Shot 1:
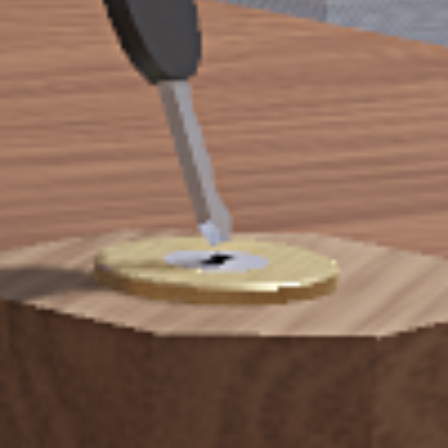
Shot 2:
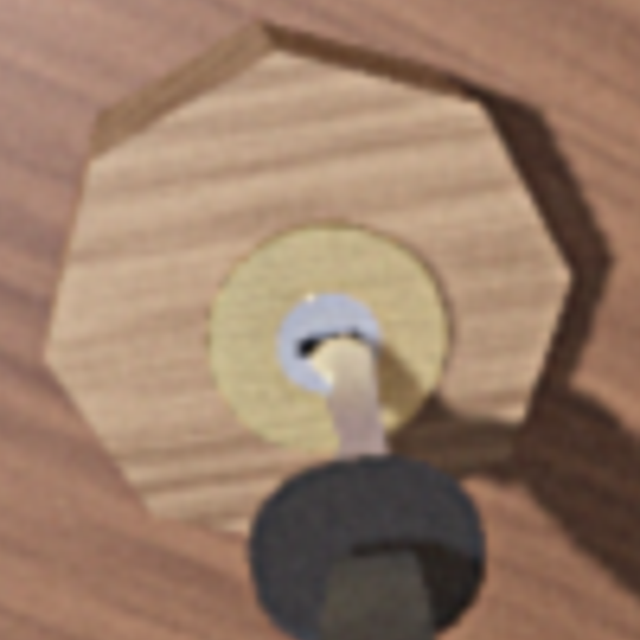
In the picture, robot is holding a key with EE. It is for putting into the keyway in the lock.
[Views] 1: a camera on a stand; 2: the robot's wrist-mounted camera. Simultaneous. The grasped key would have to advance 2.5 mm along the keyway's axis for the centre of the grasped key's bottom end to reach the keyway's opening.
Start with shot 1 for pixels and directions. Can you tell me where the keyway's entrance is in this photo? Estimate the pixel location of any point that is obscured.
[216, 260]

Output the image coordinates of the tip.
[220, 243]

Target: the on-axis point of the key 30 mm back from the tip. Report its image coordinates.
[155, 19]

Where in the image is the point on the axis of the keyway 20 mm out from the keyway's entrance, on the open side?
[223, 107]

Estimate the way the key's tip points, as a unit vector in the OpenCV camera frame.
[0.28, 0.96, -0.03]

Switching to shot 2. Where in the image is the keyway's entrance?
[329, 343]

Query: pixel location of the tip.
[339, 343]

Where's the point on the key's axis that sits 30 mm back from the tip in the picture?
[362, 519]

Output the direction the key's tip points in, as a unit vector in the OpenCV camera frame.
[-0.08, -0.69, 0.72]

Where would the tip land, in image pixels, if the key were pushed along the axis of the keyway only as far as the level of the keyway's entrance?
[337, 336]

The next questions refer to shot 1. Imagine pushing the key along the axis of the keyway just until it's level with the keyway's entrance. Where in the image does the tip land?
[220, 262]

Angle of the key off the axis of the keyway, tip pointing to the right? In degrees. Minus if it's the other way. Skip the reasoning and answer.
19

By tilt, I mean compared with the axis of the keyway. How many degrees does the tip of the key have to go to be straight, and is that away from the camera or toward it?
11°, away from the camera

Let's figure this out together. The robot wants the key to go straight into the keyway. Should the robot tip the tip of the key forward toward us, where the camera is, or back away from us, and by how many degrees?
Back away from us, 11 degrees.

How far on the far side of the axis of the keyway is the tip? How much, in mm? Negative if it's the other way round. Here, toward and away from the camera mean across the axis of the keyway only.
-1

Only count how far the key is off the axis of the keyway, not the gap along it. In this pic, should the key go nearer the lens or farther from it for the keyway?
Farther

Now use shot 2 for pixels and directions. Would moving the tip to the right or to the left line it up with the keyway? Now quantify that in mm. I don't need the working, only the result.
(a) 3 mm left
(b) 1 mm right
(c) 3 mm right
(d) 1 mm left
d
